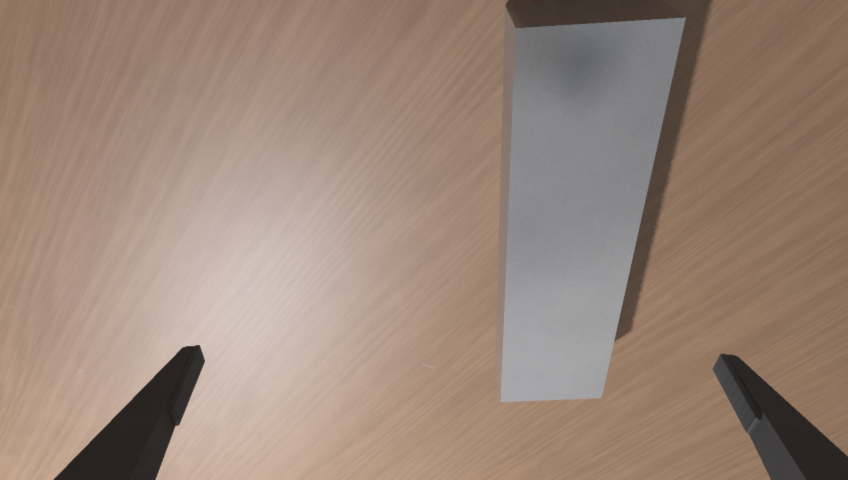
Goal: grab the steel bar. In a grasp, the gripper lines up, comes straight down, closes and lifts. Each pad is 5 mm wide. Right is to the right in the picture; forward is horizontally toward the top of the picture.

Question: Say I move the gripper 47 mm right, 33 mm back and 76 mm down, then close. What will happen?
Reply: It's held firmly, and lifts cleanly.

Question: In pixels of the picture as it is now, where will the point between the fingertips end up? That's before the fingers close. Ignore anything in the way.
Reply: (579, 250)

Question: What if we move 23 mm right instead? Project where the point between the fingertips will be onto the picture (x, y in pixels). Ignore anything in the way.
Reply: (575, 356)

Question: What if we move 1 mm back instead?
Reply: (461, 359)

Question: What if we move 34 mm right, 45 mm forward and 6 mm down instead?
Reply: (685, 142)

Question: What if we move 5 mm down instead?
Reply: (460, 338)
